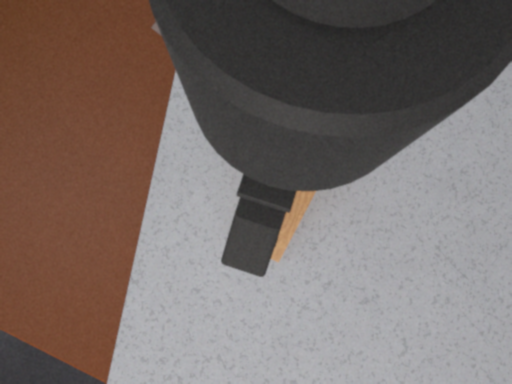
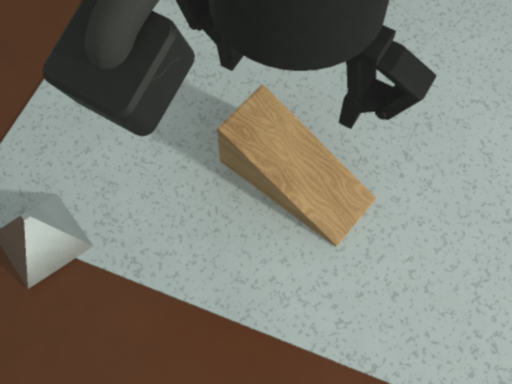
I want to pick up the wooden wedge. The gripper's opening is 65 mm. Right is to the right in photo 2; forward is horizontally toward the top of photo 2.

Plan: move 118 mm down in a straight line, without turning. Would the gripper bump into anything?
Yes
